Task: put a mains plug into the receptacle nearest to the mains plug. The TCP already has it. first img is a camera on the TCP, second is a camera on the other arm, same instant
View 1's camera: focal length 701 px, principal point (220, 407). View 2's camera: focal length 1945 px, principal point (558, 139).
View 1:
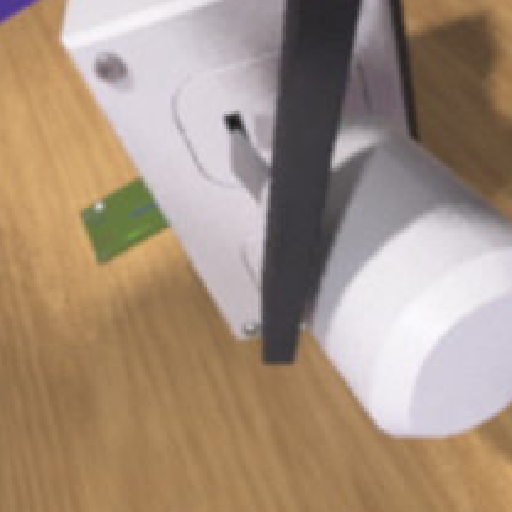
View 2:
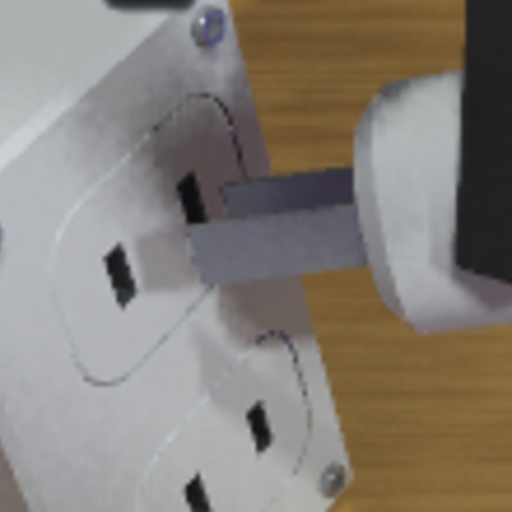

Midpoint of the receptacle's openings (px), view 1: (273, 122)
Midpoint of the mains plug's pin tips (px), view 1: (271, 140)
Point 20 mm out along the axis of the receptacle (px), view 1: (275, 212)
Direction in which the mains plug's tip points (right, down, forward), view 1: [-0.36, -0.68, 0.64]
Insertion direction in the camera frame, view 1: [0.02, -0.88, 0.47]
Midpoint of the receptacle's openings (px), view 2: (157, 239)
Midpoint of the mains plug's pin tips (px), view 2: (210, 233)
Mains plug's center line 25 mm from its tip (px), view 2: (438, 203)
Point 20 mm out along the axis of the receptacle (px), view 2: (306, 288)
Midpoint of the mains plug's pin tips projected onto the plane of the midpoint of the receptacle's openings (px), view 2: (152, 214)
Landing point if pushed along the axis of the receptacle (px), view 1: (270, 105)
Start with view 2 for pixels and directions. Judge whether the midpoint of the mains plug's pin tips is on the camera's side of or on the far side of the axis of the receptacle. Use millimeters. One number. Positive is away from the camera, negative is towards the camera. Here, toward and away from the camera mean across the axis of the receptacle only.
-2.4
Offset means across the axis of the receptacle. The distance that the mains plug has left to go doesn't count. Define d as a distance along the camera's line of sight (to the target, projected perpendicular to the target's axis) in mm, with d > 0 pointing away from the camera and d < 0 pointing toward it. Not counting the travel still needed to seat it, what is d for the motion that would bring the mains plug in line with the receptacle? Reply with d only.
2.4
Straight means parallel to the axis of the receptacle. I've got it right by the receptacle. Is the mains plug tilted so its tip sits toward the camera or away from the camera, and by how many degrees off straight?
Tip toward the camera, 12°
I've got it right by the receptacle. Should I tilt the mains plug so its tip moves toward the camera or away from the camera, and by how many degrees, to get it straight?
Tip away from the camera, 12°
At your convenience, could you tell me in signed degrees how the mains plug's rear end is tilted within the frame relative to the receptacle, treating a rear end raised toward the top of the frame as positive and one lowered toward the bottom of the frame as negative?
+24°
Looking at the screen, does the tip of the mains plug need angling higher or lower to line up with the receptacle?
Higher
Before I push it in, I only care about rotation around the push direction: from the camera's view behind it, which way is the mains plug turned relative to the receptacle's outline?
Clockwise
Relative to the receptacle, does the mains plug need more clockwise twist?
No.
